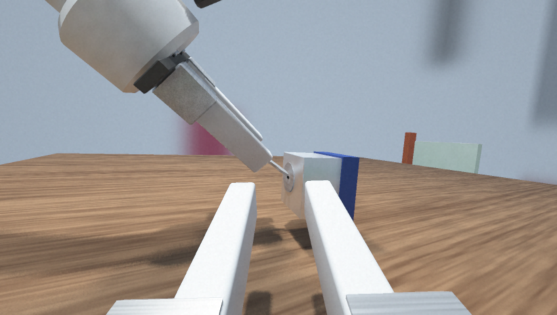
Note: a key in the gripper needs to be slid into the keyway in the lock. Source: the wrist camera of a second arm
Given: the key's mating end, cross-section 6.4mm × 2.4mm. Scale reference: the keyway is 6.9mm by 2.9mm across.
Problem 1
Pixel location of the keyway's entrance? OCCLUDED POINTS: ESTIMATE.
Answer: [287, 177]
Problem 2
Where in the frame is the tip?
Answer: [287, 174]
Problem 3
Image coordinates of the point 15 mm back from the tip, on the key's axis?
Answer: [274, 165]
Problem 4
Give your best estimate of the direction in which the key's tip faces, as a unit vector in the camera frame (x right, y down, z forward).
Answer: [0.78, 0.59, 0.21]
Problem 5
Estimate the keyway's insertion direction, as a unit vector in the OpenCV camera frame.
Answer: [0.95, 0.03, 0.30]
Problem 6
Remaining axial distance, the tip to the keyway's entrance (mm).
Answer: 1.0 mm
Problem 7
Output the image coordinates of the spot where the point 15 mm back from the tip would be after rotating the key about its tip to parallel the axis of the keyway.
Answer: [272, 174]
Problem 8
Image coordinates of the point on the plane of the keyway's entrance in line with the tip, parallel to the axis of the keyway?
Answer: [288, 174]
